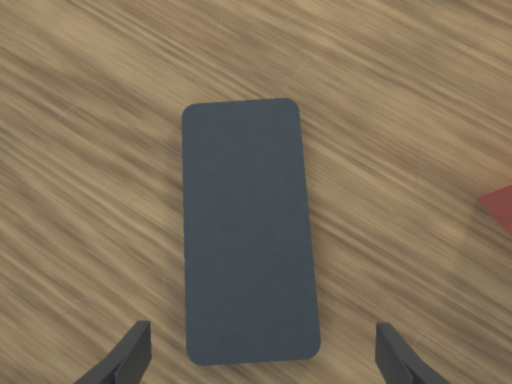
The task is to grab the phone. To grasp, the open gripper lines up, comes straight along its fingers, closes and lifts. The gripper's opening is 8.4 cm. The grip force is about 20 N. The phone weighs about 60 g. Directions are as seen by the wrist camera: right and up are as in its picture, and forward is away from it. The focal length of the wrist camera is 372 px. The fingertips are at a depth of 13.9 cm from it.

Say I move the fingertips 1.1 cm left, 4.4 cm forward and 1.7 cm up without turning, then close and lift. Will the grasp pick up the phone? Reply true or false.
false

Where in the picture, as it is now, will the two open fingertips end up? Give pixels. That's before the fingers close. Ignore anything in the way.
(154, 269) and (324, 270)
